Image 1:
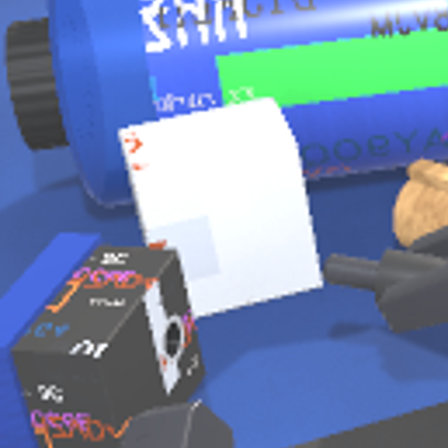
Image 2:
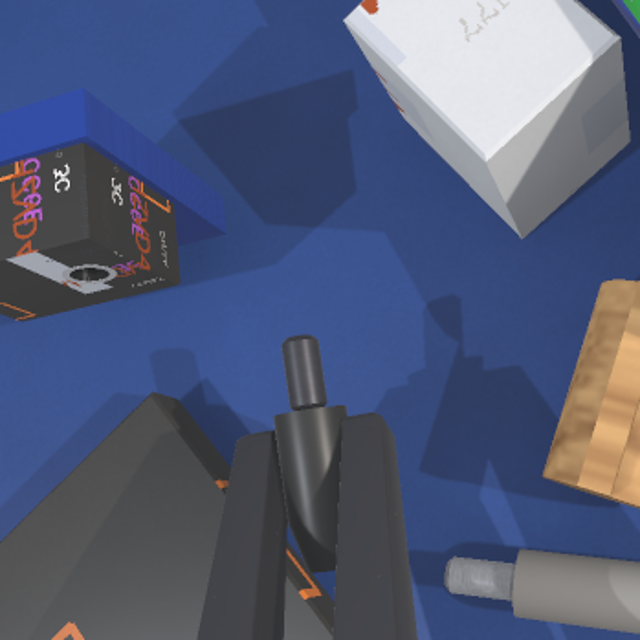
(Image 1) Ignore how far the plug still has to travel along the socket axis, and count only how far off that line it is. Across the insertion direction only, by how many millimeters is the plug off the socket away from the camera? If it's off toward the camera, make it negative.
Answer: +28.8 mm
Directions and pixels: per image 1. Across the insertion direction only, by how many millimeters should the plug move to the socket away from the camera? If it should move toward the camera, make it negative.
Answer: -28.8 mm
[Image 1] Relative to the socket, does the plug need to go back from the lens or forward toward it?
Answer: Forward toward the lens, 28.8 mm.
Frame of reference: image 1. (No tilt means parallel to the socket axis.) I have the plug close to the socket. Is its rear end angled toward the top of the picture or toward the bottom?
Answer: Bottom
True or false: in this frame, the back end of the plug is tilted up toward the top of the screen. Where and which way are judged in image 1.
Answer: False
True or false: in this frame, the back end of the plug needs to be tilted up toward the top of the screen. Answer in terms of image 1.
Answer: True
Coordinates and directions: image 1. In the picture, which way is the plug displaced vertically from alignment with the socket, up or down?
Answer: Up
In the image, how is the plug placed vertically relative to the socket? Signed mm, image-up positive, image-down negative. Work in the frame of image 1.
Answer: +13.9 mm
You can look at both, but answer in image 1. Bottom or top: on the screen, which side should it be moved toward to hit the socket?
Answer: bottom
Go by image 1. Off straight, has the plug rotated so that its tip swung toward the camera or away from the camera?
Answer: Toward the camera
